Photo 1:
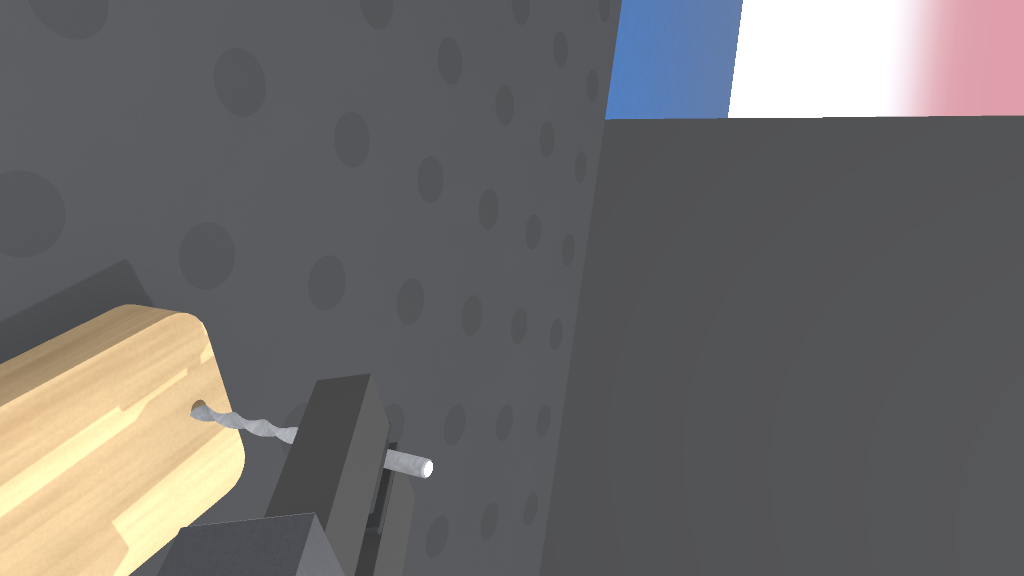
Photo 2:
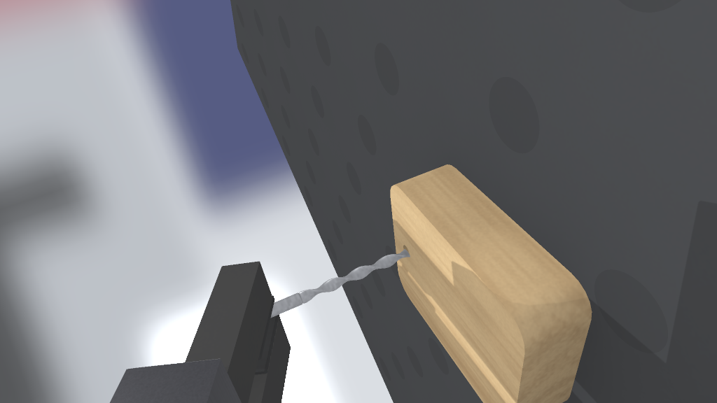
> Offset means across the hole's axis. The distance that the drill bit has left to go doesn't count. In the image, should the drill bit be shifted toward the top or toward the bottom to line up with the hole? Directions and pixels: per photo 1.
Toward the top
